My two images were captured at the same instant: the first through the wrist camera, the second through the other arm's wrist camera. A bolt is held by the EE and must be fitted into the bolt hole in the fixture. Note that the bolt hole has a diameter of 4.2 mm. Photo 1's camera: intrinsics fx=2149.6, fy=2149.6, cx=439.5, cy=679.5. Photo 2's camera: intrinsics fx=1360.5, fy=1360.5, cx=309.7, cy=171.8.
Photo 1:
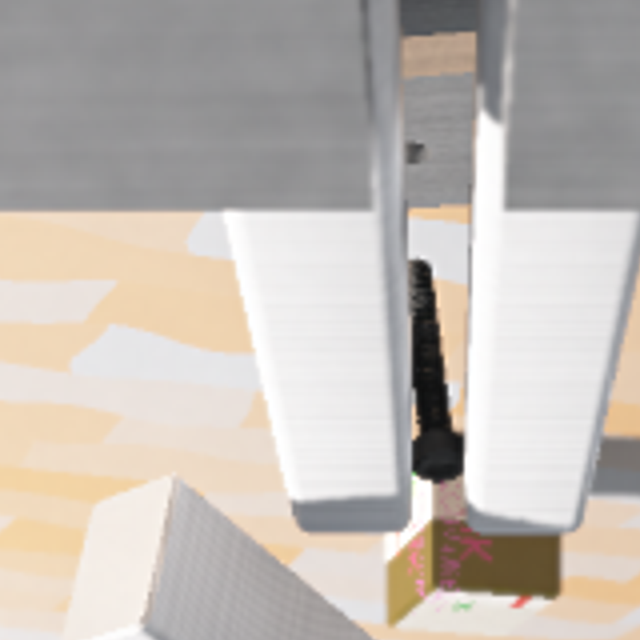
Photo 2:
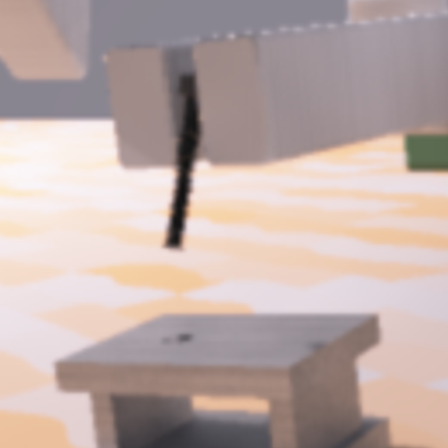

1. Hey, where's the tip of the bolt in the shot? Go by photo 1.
(415, 268)
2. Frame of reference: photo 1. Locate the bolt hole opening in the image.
(409, 153)
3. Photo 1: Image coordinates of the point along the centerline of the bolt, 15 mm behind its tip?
(432, 408)
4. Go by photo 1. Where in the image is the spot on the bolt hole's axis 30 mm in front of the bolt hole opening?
(407, 476)
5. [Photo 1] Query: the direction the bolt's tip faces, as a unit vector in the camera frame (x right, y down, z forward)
[-0.10, -0.87, 0.48]
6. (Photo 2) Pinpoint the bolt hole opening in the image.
(178, 338)
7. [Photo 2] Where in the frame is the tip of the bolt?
(173, 249)
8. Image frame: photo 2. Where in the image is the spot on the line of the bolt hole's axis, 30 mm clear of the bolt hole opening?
(150, 94)
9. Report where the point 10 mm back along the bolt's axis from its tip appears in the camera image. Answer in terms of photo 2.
(185, 167)
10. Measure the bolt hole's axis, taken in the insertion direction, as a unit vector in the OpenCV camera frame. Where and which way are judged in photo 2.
[0.10, 0.99, 0.11]
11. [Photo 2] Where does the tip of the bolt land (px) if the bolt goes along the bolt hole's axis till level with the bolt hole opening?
(183, 338)
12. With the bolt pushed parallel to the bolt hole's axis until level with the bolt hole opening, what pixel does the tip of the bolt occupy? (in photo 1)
(415, 152)
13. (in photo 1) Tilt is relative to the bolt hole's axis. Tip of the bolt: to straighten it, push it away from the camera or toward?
Toward
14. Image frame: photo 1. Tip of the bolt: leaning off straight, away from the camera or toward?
Away
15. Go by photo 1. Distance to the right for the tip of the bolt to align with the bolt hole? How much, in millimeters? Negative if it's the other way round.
-0.6
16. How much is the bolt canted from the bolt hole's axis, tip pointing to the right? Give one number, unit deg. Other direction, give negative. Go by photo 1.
-5.8
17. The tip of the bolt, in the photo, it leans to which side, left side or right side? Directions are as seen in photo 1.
left
